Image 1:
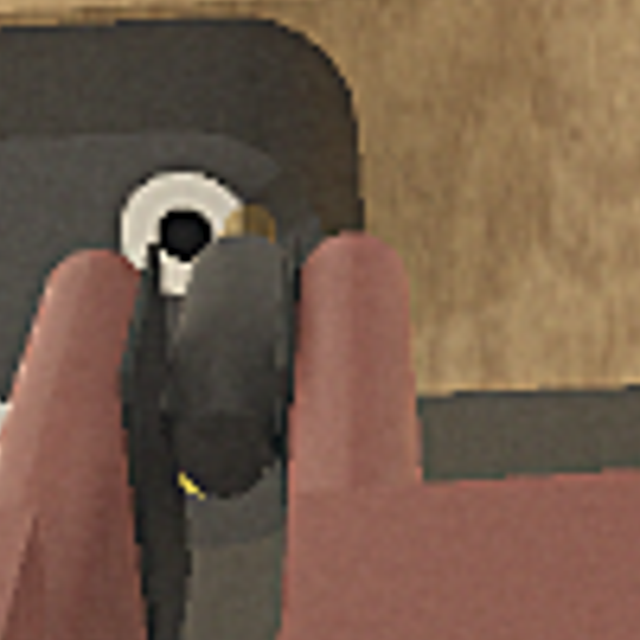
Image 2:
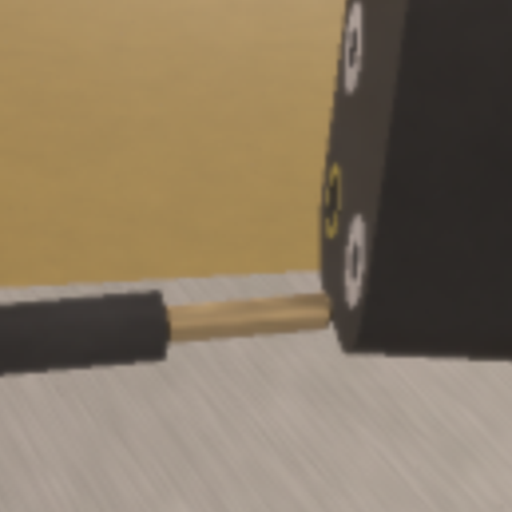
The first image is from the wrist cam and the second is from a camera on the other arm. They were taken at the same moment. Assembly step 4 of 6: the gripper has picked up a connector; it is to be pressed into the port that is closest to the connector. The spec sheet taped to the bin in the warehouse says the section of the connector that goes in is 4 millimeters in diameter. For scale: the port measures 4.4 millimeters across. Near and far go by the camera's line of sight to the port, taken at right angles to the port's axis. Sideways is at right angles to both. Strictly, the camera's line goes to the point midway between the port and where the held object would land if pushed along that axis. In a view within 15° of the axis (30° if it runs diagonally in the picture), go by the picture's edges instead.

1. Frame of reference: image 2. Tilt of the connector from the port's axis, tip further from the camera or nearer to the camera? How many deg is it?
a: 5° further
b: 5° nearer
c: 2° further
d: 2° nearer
a
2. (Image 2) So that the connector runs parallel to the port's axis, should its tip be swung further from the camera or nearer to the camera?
nearer
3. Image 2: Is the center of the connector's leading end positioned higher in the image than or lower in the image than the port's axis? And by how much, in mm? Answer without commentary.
lower, 5.2 mm
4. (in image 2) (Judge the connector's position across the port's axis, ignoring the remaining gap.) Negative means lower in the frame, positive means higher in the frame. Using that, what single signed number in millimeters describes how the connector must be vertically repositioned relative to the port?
+5.2 mm
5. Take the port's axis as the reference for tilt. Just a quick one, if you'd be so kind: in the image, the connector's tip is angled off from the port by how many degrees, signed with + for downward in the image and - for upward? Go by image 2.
-8°
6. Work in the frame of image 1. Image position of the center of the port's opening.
(184, 234)
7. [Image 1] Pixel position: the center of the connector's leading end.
(249, 229)
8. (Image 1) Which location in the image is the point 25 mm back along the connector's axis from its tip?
(240, 312)
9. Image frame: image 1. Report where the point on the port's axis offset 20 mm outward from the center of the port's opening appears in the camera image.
(146, 335)
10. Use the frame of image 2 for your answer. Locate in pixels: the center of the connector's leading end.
(329, 310)
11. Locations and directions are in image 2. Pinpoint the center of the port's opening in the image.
(355, 261)
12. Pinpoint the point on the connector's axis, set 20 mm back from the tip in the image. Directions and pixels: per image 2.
(142, 327)
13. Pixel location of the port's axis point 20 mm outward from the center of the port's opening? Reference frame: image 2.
(164, 252)
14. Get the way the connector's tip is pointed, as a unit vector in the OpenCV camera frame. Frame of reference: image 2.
[0.99, -0.10, 0.08]
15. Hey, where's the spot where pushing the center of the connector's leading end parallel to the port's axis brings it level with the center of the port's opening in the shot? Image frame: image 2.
(350, 311)
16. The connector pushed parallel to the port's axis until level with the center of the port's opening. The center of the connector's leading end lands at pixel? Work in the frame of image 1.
(253, 219)
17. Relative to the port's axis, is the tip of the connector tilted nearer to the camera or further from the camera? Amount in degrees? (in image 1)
further, 9°
